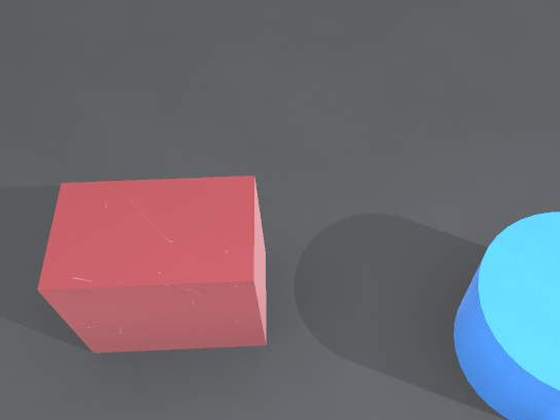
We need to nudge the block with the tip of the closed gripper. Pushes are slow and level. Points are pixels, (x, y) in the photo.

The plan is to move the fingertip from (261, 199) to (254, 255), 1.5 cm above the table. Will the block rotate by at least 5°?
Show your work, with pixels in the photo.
In the photo, it goes mostly down.
The center of mass is at (169, 269). Projected to the push's height, it's at (176, 283).
The push's line passes right of the center of mass.
Pushing down, right of the center of mass, turns it clockwise.
Answer: Yes
